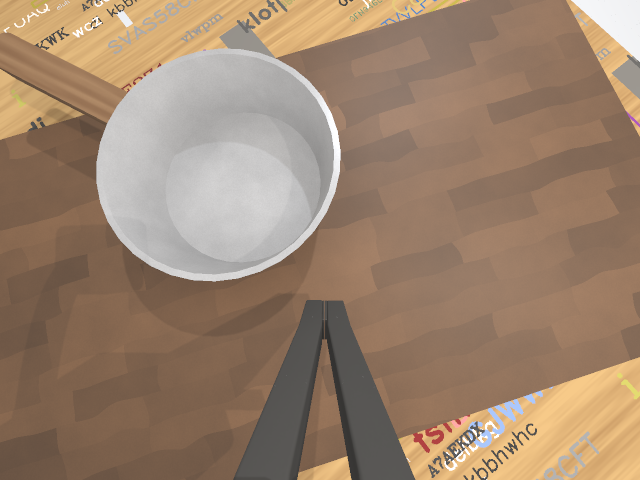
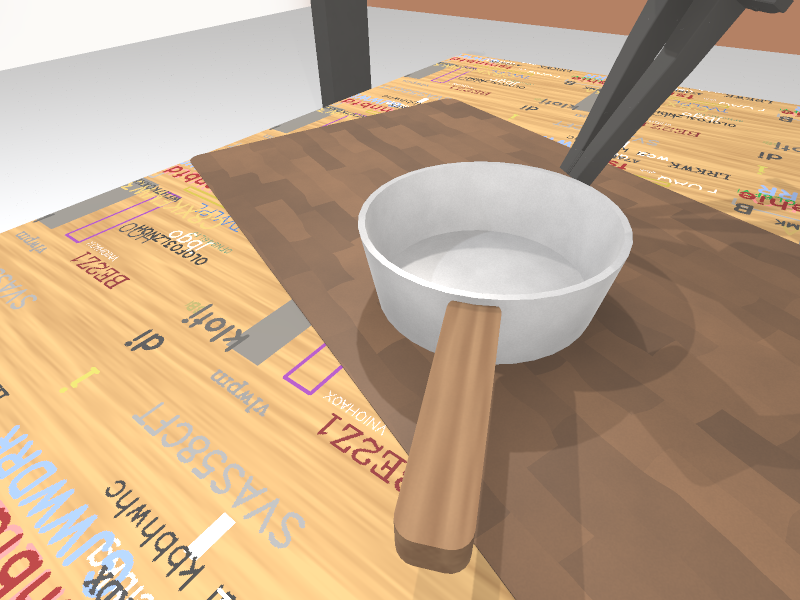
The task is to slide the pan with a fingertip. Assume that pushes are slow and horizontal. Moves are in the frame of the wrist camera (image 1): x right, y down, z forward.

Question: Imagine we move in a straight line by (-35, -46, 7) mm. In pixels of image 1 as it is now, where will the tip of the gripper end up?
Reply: (264, 228)

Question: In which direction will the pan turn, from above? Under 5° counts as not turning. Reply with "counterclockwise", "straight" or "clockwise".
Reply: straight

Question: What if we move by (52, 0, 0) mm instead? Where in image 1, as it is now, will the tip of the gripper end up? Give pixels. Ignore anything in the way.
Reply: (417, 309)
